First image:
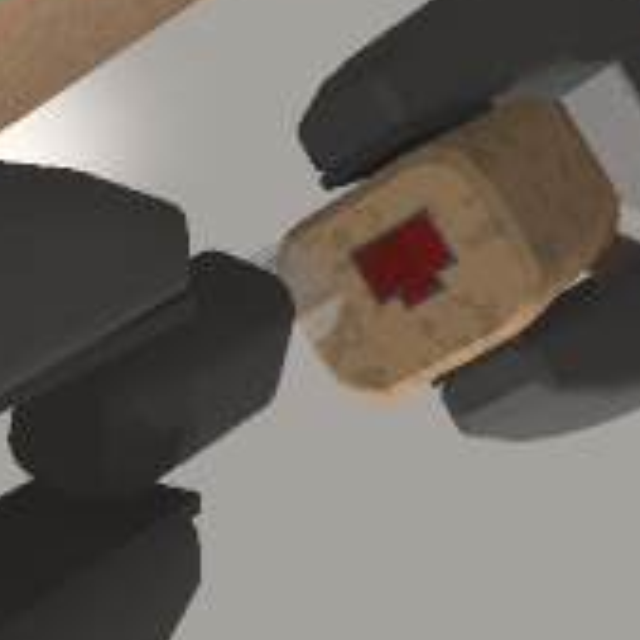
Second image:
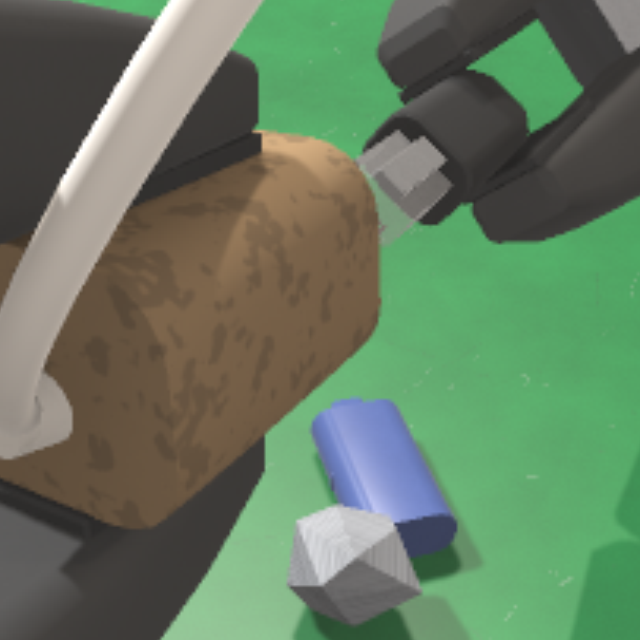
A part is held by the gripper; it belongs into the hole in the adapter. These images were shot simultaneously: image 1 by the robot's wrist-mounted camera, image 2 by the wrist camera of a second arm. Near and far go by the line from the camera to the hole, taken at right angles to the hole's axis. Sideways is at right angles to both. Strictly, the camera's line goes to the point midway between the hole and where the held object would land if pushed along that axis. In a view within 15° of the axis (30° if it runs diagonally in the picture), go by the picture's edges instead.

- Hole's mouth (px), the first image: (401, 258)
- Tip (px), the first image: (298, 292)
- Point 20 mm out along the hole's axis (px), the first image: (335, 301)
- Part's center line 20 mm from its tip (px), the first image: (209, 344)
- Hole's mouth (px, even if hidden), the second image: (269, 253)
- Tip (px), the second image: (368, 204)
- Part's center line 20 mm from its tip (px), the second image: (428, 159)
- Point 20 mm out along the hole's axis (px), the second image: (347, 198)
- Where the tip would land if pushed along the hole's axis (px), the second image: (270, 276)
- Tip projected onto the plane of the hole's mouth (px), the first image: (389, 237)
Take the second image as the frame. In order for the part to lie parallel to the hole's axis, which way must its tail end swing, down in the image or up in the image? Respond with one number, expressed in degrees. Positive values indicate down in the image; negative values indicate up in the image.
0.0
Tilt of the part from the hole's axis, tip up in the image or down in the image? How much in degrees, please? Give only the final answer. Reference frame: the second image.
0.0°
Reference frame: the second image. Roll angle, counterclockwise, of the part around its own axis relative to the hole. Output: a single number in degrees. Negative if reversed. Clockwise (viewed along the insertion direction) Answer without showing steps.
41.5
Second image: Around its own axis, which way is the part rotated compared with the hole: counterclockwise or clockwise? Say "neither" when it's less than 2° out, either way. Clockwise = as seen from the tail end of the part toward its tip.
Counterclockwise
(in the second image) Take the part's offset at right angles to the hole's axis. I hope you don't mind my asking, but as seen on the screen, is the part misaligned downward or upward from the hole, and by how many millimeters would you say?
Downward, 2.4 mm
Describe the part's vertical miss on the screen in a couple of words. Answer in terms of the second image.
Too far down
